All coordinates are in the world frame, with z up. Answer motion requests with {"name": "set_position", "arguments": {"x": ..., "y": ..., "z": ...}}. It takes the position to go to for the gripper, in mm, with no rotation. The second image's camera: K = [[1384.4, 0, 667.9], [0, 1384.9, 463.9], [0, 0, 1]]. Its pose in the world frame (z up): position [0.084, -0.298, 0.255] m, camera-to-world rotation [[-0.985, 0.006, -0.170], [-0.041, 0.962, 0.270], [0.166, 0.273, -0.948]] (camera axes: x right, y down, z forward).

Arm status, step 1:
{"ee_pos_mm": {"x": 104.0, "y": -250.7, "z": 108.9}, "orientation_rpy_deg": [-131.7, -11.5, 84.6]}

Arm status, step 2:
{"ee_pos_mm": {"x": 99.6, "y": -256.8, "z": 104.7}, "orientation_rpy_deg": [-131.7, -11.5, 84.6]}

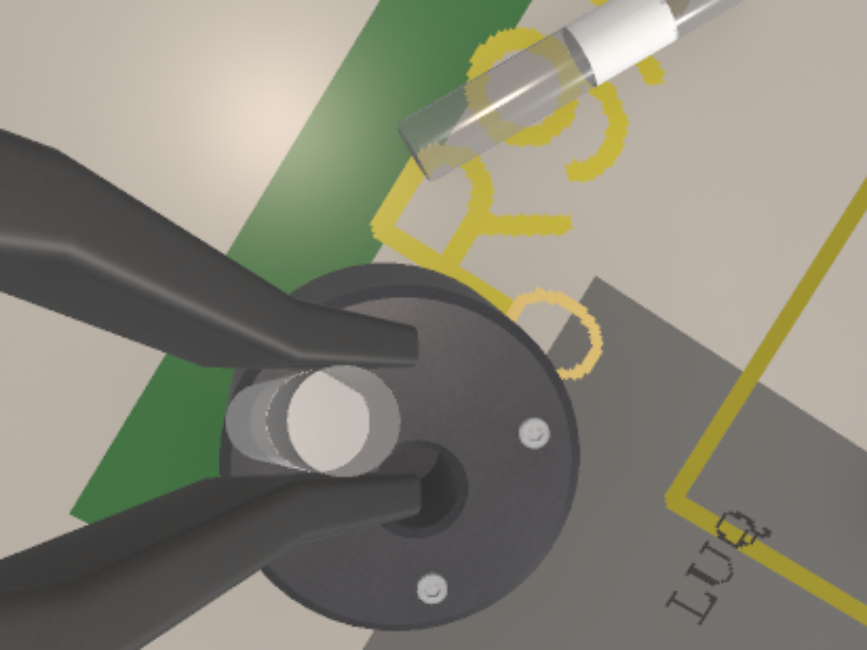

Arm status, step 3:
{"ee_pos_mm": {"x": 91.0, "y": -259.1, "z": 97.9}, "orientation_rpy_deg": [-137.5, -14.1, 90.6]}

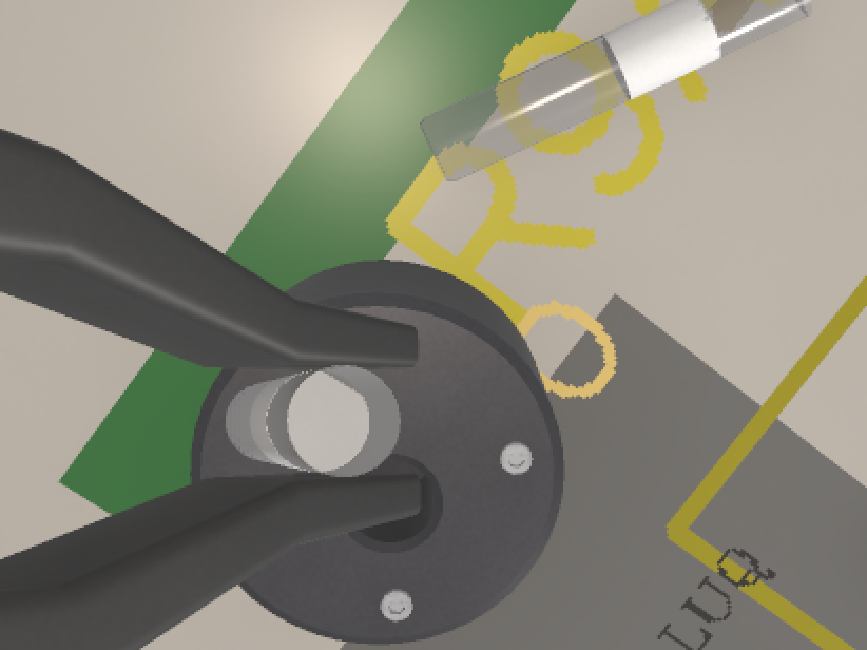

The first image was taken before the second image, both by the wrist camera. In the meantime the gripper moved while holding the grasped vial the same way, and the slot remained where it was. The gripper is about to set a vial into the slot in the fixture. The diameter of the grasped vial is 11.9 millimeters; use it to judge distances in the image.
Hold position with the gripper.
{"name": "set_position", "arguments": {"x": 91.0, "y": -259.1, "z": 97.9}}

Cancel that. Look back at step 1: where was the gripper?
{"x": 104.0, "y": -250.7, "z": 108.9}
